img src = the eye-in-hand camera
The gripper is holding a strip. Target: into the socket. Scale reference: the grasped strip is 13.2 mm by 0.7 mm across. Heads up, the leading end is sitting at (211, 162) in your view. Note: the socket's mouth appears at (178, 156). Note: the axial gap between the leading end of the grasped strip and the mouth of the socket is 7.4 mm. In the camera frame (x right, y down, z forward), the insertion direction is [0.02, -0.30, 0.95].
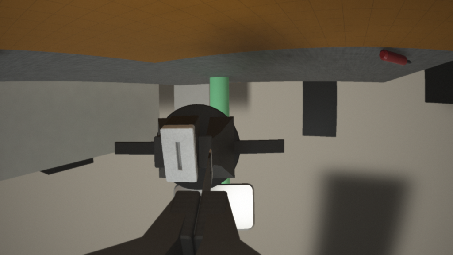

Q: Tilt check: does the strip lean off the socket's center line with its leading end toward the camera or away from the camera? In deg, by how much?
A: 0.0°
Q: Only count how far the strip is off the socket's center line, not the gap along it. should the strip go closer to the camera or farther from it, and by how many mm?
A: farther from the camera, 5.6 mm
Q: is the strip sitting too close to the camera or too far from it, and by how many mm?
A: too close to the camera, 5.6 mm
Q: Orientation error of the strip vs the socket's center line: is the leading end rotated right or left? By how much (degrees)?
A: 0.0°
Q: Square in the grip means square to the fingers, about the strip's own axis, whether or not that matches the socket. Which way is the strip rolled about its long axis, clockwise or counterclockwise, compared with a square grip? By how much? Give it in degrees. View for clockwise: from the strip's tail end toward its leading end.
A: 0.0°
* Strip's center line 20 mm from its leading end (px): (207, 185)
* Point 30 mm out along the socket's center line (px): (163, 189)
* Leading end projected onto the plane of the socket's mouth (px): (212, 156)
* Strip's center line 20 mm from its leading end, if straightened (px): (207, 185)
